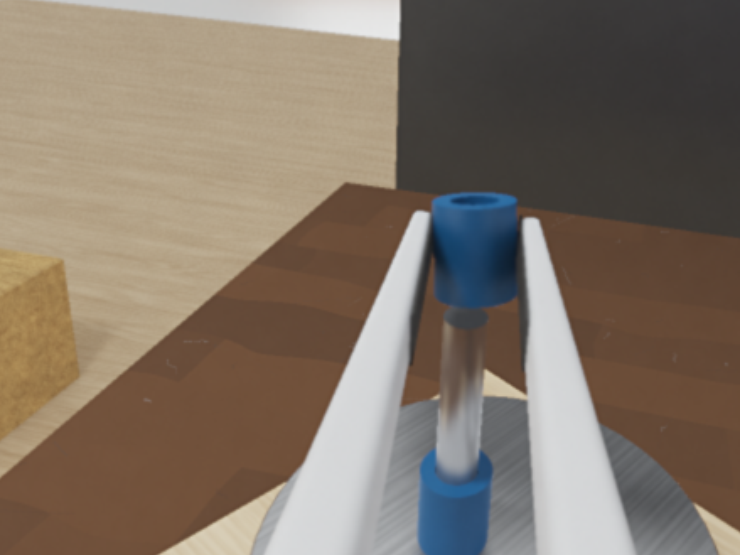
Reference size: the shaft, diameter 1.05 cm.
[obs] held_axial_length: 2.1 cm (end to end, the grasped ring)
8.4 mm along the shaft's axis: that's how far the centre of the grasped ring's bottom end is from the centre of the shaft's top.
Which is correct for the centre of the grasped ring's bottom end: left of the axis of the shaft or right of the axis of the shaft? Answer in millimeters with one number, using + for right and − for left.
+1.9
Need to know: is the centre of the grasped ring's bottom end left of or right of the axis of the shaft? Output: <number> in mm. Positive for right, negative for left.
+1.9
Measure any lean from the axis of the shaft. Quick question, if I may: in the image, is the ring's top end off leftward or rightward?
It is off 4.3° leftward.
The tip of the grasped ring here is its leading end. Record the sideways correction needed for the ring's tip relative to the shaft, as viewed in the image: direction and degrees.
Left, 4.3°
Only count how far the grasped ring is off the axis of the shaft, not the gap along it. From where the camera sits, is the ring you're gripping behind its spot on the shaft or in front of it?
In front
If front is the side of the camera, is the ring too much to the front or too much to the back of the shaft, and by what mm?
Too much to the front, 4.4 mm.
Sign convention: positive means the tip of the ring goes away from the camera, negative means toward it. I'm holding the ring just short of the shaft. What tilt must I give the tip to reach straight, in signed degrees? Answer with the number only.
11.6
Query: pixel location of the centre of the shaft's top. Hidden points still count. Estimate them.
[466, 316]
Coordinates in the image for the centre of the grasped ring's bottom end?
[476, 294]
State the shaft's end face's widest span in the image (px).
45 px
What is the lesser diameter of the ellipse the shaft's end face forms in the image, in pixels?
24 px
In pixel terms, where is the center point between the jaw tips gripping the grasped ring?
[475, 233]
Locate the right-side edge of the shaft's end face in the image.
[488, 318]
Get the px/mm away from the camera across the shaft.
2.3
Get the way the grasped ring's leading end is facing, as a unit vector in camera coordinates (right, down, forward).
[0.01, 0.99, 0.13]
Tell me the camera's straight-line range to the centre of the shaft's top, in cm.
17.2 cm
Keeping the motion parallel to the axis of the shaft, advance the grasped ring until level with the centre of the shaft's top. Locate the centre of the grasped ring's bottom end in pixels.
[473, 327]
